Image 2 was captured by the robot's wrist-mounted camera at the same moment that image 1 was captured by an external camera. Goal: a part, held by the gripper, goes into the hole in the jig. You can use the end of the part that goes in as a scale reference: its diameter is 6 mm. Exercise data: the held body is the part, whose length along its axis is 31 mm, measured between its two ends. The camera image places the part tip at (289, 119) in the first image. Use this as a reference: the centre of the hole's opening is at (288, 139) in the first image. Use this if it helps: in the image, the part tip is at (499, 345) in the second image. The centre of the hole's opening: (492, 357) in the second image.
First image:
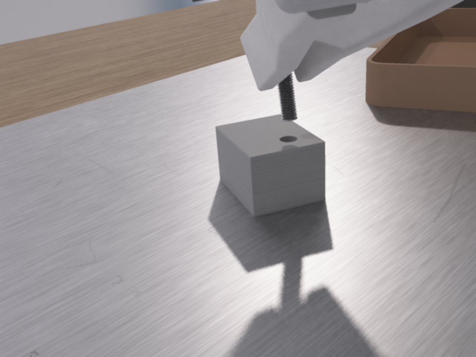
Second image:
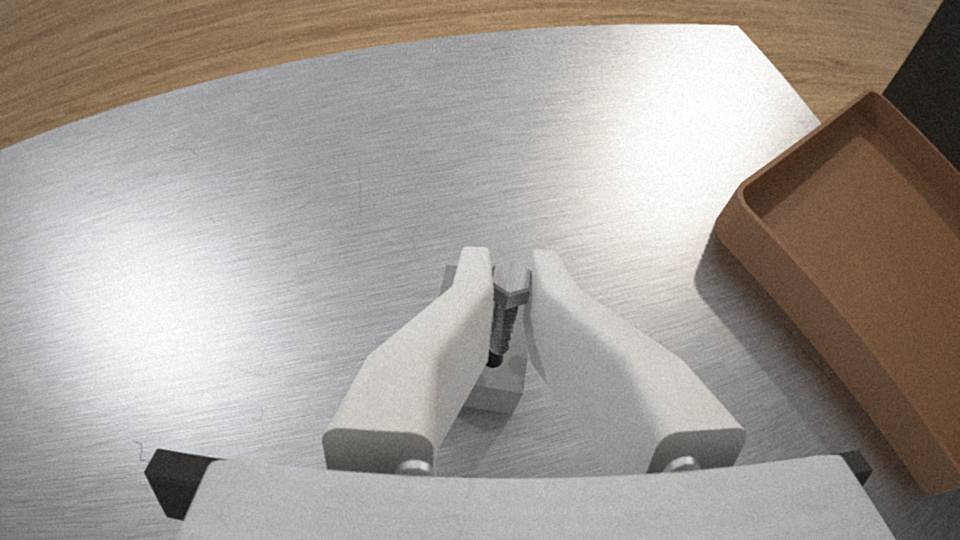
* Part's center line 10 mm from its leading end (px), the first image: (286, 91)
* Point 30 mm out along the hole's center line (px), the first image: (285, 55)
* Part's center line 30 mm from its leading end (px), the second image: (511, 277)
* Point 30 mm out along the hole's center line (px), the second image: (503, 310)
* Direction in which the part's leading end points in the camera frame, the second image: [-0.06, 0.63, 0.78]
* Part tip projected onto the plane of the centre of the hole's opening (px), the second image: (496, 354)
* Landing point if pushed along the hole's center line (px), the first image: (290, 137)
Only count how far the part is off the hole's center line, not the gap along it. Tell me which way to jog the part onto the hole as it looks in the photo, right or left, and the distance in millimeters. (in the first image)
Left, 0.6 millimeters
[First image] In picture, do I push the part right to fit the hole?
No
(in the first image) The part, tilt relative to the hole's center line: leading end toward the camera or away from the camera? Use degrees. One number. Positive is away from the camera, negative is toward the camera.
-7
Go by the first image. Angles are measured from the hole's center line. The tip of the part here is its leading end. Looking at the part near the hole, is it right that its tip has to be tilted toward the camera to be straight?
No
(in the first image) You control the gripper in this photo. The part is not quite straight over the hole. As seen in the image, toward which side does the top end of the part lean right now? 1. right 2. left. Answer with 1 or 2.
2
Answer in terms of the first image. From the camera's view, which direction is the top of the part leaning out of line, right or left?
Left
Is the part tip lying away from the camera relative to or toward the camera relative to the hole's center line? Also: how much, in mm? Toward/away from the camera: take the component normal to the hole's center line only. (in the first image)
Away, 1.3 mm
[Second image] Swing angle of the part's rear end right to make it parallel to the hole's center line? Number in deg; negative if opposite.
+2
